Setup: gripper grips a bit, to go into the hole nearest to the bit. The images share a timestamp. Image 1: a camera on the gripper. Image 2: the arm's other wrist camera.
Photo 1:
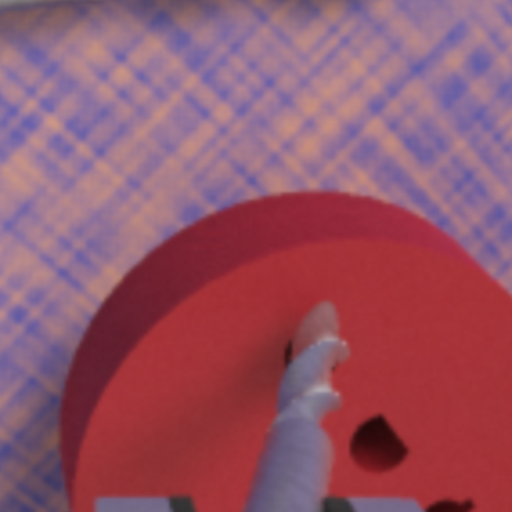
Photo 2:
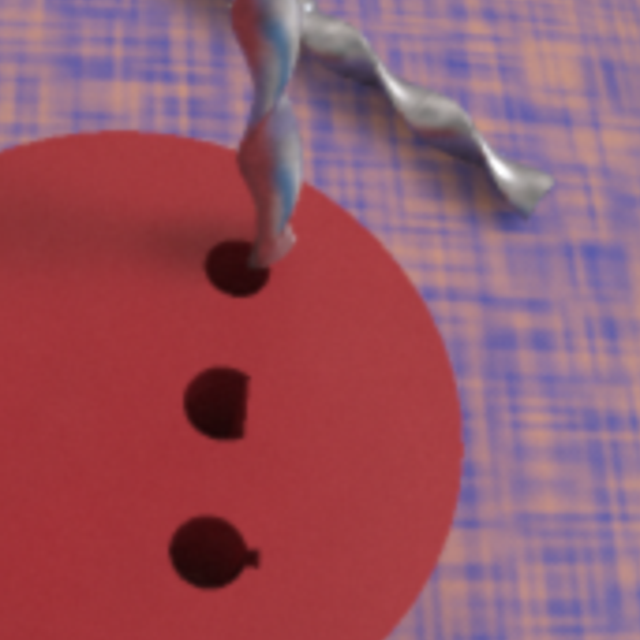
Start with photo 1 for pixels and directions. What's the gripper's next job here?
Tilt the bit's back end 20 degrees right and 4 degrees down in the image, pivoting on its leading end. Move the bit 1.0 mm left and 4.3 mm down in the image. Then push it straight in.
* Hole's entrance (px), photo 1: (312, 355)
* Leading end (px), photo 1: (325, 328)
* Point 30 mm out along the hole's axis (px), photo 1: (378, 466)
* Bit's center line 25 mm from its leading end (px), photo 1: (311, 391)
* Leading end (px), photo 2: (271, 251)
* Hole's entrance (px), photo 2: (237, 268)
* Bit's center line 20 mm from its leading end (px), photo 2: (268, 112)
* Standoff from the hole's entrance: 0.8 mm
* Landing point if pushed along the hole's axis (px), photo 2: (270, 255)
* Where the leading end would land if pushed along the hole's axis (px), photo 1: (323, 325)
